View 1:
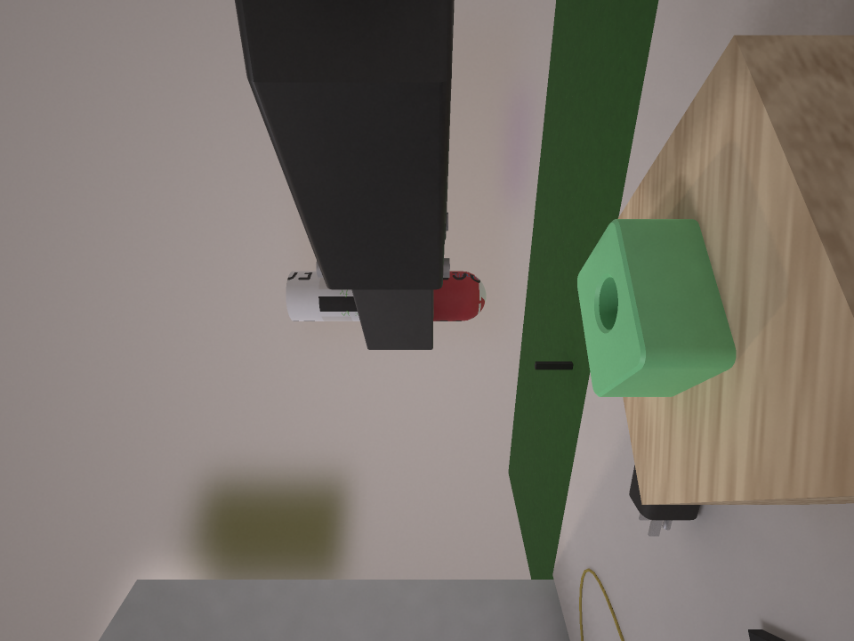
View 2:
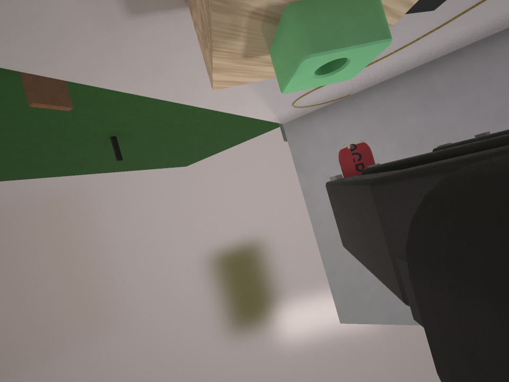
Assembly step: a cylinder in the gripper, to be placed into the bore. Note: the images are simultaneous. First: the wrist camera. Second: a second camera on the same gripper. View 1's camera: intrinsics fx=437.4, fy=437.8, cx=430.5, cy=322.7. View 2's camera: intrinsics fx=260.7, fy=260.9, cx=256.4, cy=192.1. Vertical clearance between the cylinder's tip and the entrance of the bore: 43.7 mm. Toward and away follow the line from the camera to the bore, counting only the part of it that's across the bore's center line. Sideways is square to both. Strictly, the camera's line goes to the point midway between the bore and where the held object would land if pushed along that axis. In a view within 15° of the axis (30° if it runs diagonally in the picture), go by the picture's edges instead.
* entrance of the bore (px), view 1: (605, 303)
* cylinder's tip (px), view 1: (485, 296)
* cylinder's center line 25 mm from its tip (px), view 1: (416, 296)
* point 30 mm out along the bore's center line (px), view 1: (522, 303)
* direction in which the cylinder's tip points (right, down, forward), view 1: [1.00, 0.00, 0.00]
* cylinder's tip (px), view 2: (350, 141)
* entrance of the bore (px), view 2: (331, 68)
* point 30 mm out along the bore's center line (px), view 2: (345, 118)
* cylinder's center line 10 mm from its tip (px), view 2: (355, 158)
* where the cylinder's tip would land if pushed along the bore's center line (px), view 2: (329, 67)
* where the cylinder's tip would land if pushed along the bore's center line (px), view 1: (606, 296)
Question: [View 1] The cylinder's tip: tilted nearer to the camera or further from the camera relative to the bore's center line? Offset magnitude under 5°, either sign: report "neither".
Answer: neither
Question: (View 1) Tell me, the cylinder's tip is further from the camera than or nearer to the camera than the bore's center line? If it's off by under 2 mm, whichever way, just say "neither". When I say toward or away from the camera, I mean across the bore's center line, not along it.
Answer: neither
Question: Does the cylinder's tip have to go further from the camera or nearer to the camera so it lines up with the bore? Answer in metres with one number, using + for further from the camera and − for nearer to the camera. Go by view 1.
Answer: 0.0007
